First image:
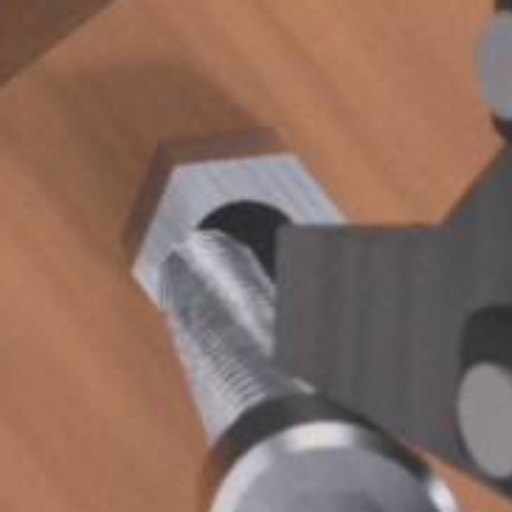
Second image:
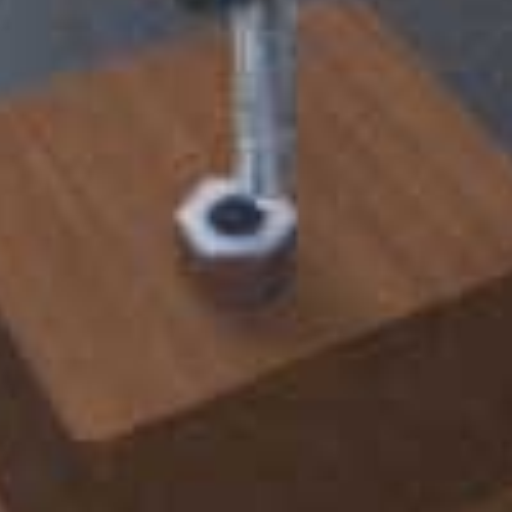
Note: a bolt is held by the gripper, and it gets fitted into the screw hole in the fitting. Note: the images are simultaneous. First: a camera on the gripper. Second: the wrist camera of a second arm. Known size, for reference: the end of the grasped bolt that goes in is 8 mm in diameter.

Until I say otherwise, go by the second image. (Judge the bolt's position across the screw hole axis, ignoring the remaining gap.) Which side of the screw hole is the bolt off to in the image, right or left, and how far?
Right, 3.7 mm
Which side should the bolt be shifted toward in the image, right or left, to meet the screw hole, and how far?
Left, 3.7 mm
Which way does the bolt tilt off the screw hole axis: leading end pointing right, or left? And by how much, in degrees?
0°
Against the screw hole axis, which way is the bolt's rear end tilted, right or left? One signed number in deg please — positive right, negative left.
0
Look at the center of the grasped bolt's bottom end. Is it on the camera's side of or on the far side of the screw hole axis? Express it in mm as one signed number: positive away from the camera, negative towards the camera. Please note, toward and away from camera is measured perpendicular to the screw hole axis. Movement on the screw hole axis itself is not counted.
-0.3
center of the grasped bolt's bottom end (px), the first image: (209, 283)
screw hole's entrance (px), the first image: (248, 260)
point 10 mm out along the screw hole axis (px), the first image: (268, 294)
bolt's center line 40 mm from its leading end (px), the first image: (296, 468)
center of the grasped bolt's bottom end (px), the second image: (262, 185)
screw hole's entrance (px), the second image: (236, 216)
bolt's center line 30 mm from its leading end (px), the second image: (264, 19)
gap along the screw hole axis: 6.3 mm
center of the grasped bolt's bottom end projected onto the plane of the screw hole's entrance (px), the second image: (261, 217)
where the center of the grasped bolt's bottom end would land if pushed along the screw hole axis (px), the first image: (199, 262)
